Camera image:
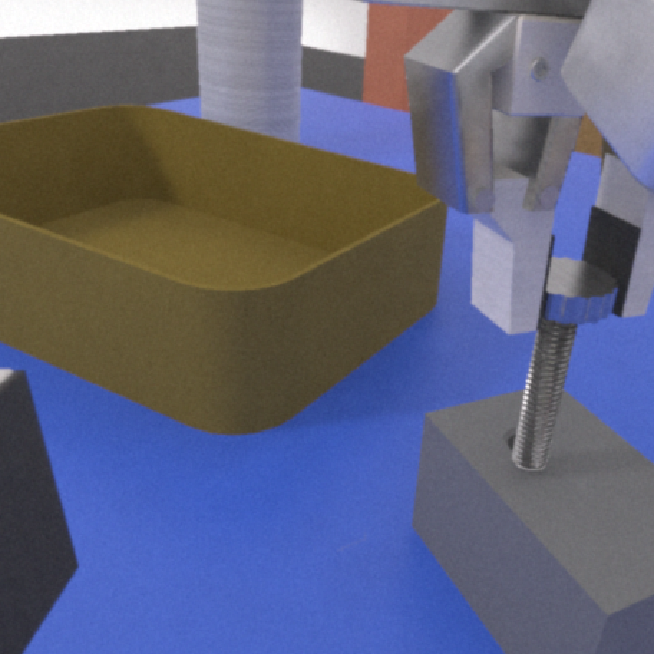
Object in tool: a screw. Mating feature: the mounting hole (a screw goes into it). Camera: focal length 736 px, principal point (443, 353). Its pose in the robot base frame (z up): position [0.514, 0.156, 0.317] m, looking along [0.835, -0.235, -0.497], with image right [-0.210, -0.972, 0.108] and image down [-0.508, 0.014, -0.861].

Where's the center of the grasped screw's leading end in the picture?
(529, 461)
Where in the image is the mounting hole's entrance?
(526, 441)
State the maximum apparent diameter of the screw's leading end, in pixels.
35 px
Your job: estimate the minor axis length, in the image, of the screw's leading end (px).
21 px
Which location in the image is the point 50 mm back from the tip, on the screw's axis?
(563, 299)
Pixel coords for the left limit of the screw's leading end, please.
(512, 457)
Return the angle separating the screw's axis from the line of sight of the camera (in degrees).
53.1°
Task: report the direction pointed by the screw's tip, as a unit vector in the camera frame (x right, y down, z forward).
[-0.11, 0.86, 0.50]
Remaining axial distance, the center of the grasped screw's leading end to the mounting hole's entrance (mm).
2 mm
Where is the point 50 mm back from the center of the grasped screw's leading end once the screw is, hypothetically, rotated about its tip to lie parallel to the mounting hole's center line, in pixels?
(563, 299)
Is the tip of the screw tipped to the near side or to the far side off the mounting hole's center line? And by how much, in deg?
0.0°
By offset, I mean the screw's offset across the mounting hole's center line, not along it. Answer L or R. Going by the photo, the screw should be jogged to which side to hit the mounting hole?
L
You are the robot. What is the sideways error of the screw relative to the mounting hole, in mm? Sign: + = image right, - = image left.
+2 mm
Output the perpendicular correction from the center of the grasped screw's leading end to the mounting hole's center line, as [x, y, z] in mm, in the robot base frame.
[12.0, -3.4, 0.0]
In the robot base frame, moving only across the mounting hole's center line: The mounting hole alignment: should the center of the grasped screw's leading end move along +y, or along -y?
-y
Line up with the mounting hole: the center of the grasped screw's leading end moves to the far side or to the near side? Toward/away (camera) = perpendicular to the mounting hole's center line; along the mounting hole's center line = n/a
far side
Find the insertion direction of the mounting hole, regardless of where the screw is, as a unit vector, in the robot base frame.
[0.00, 0.00, -1.00]
